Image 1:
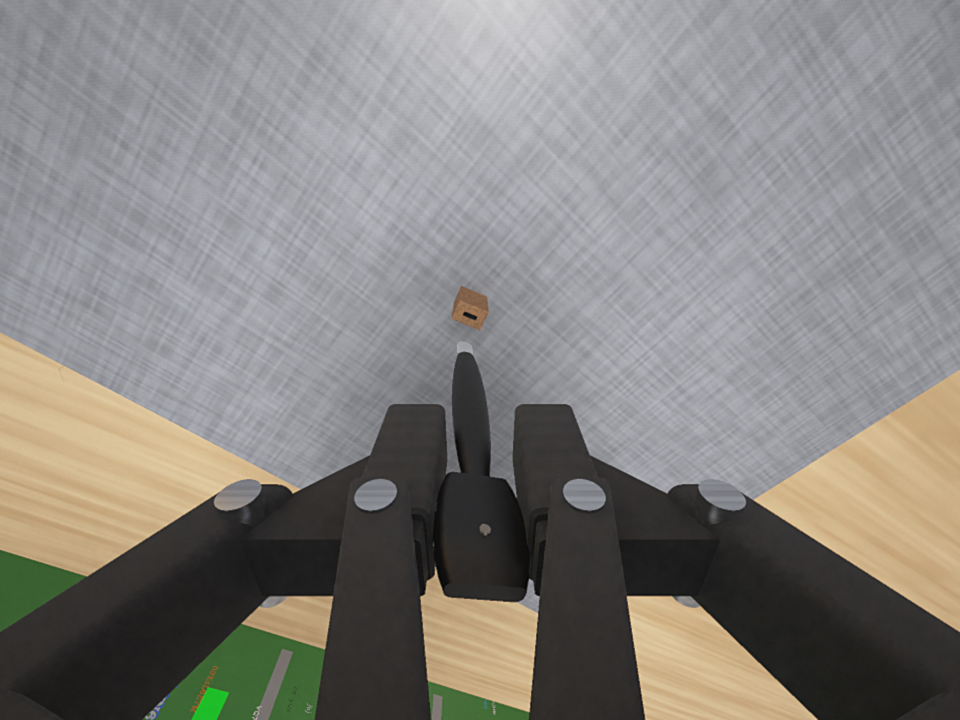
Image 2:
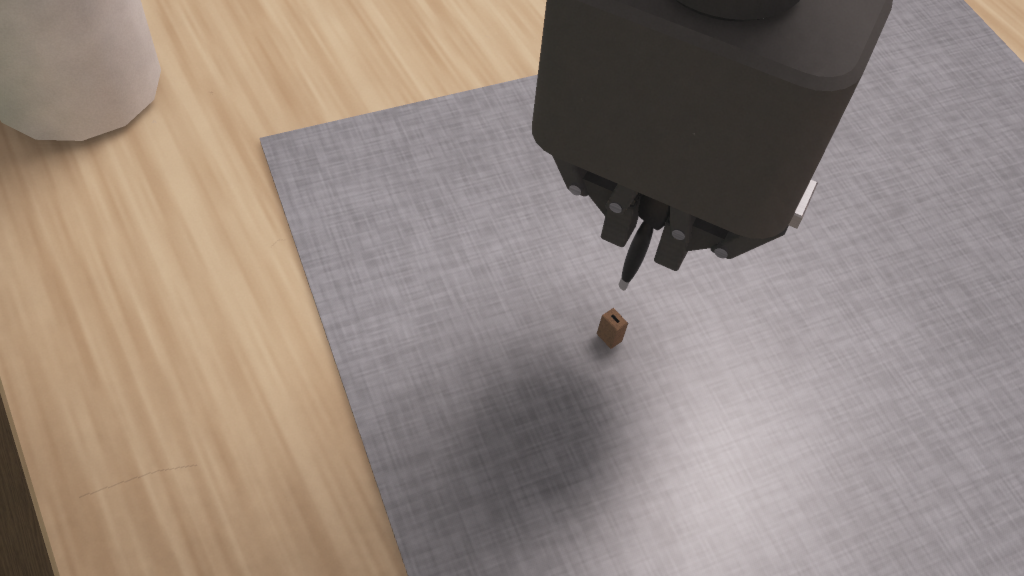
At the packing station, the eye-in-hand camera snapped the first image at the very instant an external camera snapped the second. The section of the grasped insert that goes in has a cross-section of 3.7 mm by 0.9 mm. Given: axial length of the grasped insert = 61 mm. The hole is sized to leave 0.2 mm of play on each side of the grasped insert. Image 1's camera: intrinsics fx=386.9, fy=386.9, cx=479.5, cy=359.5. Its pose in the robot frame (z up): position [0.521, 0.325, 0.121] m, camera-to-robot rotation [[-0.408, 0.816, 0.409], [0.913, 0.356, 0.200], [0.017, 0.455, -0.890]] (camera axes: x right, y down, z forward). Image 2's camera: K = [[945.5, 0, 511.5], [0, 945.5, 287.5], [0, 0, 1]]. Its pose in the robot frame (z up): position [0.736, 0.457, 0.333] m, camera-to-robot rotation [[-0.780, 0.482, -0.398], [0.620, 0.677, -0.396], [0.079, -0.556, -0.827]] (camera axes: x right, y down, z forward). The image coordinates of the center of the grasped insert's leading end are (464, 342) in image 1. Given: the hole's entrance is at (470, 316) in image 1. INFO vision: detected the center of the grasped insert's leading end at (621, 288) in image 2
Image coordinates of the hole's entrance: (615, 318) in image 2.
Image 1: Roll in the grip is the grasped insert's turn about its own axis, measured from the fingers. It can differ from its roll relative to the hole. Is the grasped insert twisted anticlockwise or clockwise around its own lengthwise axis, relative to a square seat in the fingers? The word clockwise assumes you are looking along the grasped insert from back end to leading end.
clockwise
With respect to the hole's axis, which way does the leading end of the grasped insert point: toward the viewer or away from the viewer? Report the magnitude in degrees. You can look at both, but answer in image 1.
toward, 1.2°
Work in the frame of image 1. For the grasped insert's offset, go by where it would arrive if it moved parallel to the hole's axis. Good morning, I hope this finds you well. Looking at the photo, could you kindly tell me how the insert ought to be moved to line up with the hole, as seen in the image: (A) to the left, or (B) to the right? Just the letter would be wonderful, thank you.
B
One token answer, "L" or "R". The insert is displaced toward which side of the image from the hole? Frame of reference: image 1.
L
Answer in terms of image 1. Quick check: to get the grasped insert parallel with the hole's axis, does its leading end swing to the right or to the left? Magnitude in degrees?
right, 3.2°
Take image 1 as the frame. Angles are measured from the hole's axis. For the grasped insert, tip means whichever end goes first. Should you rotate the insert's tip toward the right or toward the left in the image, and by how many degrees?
Toward the right, 3.2°
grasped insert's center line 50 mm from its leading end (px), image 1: (478, 509)
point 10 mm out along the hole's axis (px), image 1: (469, 329)
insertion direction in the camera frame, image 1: [-0.02, -0.45, 0.89]
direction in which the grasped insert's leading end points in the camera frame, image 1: [-0.07, -0.47, 0.88]
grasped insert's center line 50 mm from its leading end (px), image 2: (653, 213)
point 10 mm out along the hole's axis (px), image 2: (619, 305)
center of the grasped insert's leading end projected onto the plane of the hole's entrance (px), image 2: (613, 316)
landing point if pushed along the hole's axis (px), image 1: (465, 314)
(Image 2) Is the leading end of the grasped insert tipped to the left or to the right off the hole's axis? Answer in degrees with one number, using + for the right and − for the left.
-2.9
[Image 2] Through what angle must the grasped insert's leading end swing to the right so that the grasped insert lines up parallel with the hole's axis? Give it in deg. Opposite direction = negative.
+2.9
